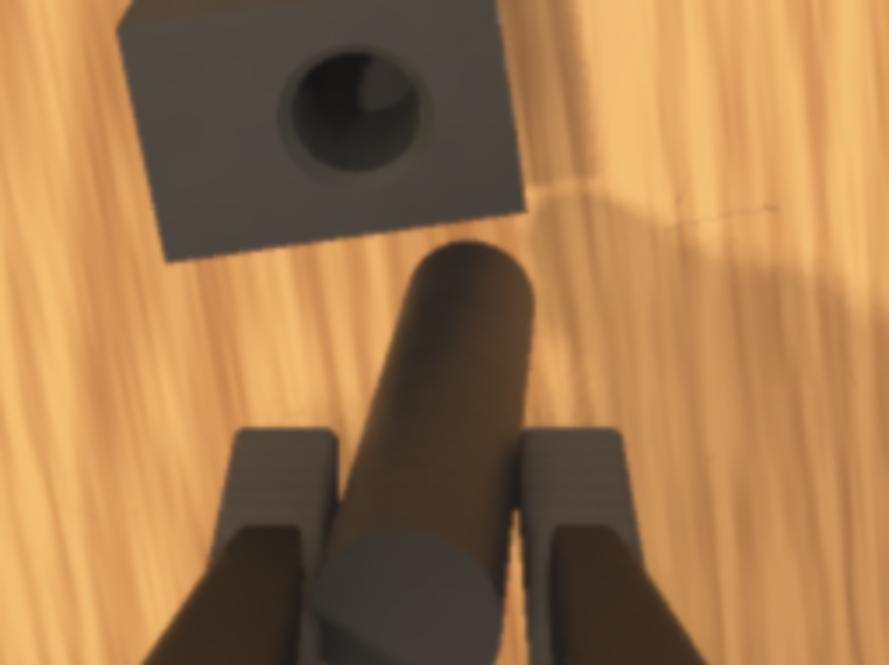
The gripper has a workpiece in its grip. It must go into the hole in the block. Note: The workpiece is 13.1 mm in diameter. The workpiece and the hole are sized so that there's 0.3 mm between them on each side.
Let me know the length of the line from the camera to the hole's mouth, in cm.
15.7 cm

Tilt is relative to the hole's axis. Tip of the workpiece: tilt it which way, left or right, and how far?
6.7° to the left

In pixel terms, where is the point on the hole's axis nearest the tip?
(350, 159)

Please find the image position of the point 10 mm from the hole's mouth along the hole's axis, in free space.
(350, 162)

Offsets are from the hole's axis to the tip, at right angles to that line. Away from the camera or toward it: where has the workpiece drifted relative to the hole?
Away from it

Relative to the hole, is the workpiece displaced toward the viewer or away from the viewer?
Away from the viewer

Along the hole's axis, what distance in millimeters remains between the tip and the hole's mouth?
9 mm

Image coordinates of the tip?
(470, 302)

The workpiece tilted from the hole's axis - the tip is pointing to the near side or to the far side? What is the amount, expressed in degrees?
7.1° to the far side

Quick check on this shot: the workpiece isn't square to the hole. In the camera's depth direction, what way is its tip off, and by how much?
Away from the camera, 7.1°

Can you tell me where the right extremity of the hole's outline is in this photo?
(420, 119)

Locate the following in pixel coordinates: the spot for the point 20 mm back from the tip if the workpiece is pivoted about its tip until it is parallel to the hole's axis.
(476, 429)

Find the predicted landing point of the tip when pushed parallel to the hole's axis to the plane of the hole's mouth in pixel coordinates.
(467, 253)

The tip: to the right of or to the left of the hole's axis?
Right

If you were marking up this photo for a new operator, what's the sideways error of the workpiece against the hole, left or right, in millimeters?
Right, 12 mm

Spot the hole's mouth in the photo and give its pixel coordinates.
(355, 118)

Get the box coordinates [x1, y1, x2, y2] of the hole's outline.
[290, 57, 420, 178]
